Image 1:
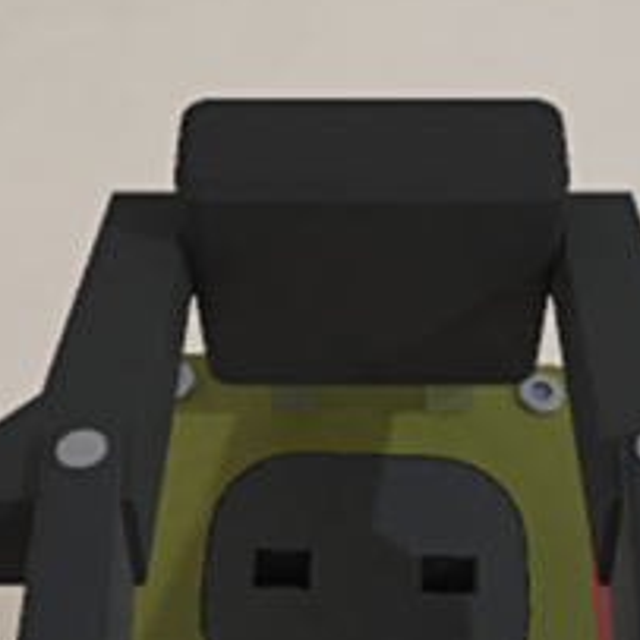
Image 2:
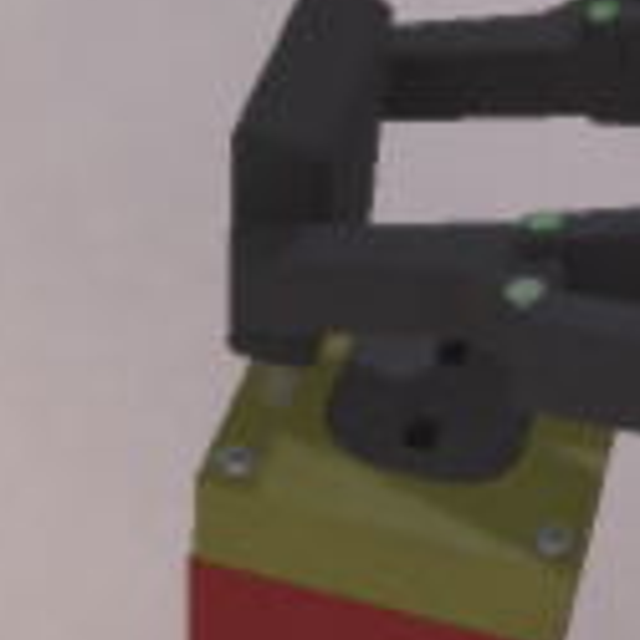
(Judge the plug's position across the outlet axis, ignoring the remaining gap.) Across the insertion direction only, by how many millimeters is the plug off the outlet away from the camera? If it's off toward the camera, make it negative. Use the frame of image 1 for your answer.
+25.0 mm
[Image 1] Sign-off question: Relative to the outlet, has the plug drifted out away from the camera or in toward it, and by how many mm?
Out away from the camera, 25.0 mm
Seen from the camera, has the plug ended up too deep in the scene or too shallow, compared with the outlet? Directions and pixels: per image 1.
Too deep
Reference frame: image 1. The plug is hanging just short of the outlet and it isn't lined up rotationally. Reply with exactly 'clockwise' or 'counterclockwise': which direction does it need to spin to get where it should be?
clockwise
